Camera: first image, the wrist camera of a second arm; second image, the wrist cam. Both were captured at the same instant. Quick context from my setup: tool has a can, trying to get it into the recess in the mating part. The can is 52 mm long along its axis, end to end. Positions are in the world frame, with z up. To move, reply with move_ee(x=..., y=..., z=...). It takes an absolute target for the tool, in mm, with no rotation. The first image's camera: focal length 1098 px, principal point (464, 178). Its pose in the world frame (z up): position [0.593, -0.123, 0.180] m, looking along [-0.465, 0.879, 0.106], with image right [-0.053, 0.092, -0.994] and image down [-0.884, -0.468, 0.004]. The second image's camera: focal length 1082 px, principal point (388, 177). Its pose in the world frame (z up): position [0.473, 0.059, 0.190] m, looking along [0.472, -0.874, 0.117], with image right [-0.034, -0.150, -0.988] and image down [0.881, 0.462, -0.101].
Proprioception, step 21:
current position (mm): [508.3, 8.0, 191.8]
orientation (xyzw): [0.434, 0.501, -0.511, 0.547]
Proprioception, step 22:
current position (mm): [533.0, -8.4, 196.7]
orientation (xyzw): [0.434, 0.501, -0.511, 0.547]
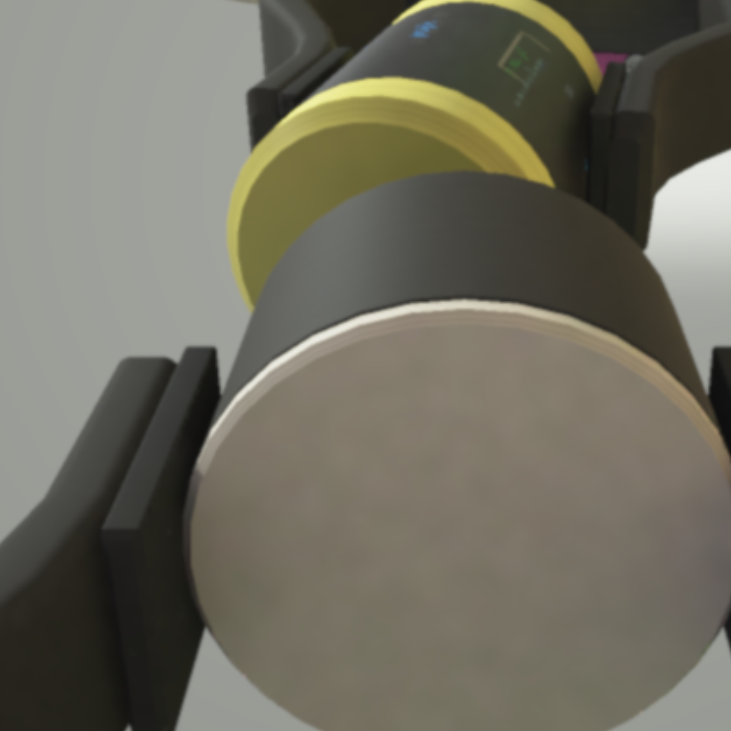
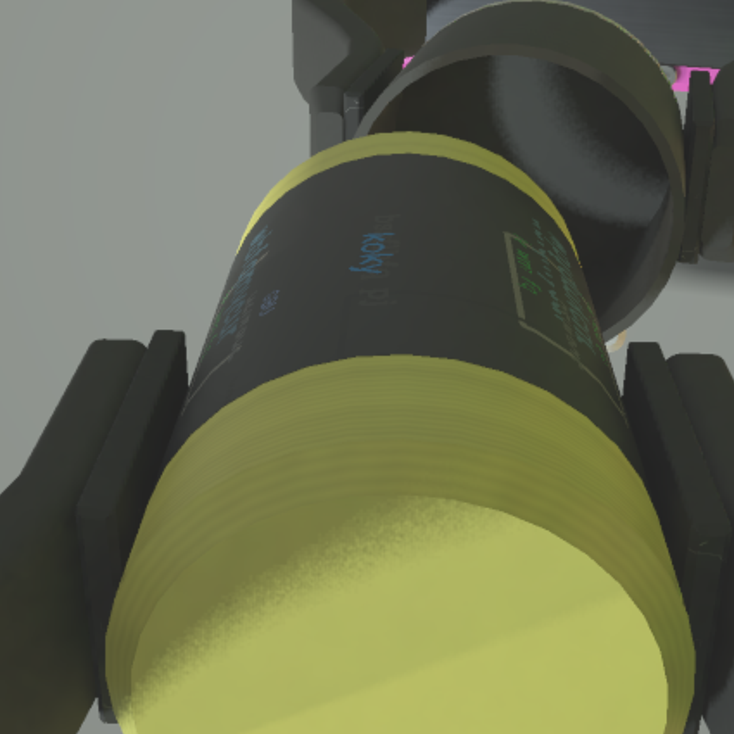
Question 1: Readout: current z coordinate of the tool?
196.7

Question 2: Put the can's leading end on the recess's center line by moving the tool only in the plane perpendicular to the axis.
move_ee(x=529.5, y=-8.0, z=188.8)

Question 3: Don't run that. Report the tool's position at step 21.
[508.3, 8.0, 191.8]

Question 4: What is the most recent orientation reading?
[0.434, 0.501, -0.511, 0.547]
